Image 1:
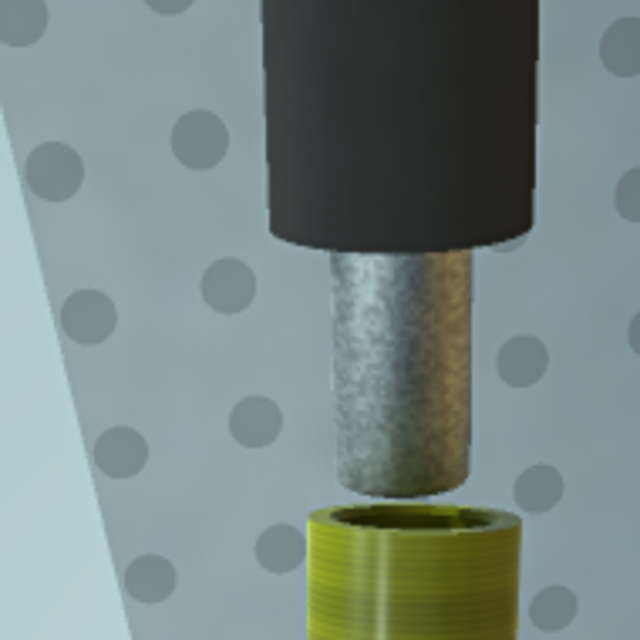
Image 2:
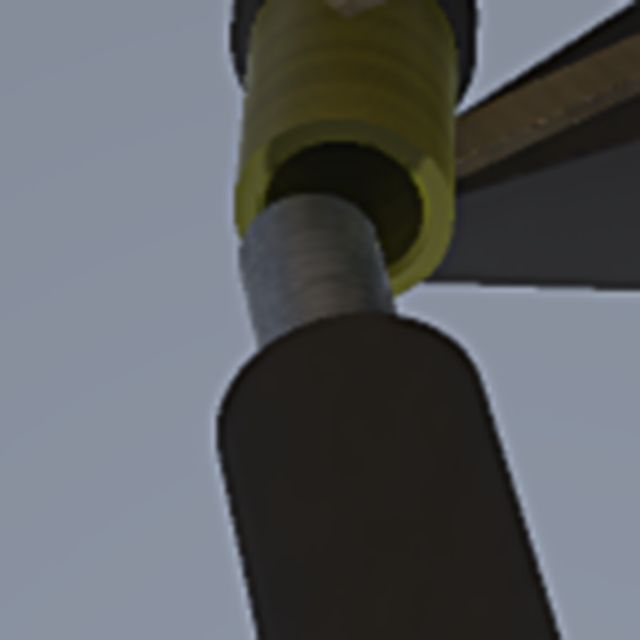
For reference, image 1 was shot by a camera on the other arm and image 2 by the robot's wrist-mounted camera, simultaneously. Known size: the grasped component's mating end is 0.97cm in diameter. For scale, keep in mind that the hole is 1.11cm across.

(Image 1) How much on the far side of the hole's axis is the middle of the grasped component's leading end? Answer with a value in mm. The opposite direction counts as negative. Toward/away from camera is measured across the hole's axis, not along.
+2.5
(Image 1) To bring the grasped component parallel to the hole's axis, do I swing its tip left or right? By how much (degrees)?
2° left
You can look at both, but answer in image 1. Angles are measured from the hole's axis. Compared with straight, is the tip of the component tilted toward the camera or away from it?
The tip is tilted 12° away from the camera.
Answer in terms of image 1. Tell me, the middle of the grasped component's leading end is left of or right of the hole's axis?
left
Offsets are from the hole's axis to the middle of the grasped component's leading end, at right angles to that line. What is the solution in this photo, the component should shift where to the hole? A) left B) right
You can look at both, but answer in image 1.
B
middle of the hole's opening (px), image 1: (414, 517)
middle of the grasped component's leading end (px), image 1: (402, 476)
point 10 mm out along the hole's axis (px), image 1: (418, 372)
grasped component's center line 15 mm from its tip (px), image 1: (401, 264)
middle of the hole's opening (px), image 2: (343, 215)
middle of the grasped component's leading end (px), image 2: (306, 250)
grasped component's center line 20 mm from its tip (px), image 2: (357, 447)
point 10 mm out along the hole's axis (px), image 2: (338, 308)
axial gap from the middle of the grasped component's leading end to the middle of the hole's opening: 2.5 mm
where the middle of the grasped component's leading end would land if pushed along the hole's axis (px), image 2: (308, 228)
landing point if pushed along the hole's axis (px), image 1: (401, 511)
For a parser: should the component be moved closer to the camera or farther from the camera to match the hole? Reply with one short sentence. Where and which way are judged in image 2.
It should be moved closer to the camera.
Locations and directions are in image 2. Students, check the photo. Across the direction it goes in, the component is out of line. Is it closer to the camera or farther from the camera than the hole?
Farther
